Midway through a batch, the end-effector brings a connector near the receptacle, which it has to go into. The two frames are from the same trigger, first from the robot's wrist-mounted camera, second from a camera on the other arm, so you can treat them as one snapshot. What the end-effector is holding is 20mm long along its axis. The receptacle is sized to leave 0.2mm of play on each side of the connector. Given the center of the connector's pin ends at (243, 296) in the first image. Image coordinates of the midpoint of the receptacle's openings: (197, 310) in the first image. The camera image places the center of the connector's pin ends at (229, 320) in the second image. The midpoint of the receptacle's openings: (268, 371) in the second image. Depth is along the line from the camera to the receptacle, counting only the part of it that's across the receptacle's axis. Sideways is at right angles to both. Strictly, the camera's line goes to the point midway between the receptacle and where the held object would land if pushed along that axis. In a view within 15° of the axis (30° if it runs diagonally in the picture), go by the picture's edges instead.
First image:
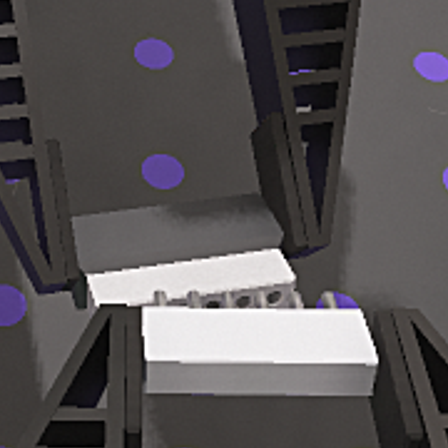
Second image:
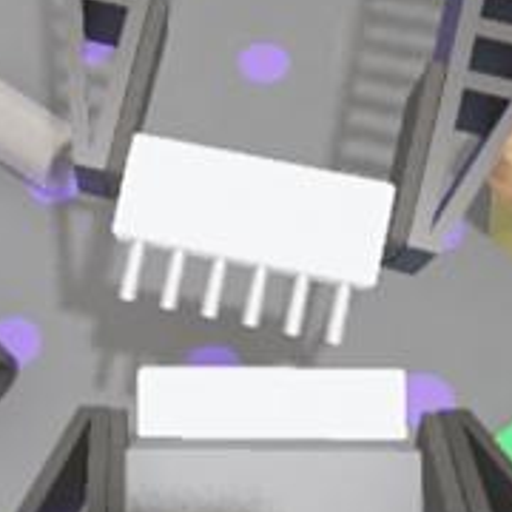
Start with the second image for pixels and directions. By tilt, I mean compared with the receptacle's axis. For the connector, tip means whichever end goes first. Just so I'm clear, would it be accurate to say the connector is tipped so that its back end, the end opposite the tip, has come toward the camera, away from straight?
Yes

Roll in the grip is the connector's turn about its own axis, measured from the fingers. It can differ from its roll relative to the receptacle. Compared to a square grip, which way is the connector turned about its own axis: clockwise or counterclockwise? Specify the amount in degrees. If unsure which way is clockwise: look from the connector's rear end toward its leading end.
clockwise, 1°

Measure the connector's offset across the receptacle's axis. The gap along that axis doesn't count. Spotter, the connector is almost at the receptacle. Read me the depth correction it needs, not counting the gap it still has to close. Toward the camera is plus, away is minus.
-7 mm

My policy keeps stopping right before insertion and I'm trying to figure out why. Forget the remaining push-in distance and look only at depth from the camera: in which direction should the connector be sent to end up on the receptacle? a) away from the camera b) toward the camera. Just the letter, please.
a

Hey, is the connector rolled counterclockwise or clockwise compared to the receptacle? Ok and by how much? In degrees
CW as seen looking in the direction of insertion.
clockwise, 2°

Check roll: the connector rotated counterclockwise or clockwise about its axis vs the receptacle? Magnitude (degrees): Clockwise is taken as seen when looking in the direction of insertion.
clockwise, 2°
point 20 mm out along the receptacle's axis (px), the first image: (236, 397)
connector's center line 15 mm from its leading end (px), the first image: (256, 357)
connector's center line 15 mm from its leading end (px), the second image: (254, 200)
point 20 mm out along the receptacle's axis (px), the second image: (267, 215)
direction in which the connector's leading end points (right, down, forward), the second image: [-0.21, 0.97, -0.07]
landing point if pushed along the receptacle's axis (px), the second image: (229, 365)
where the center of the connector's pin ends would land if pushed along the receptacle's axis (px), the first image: (232, 274)
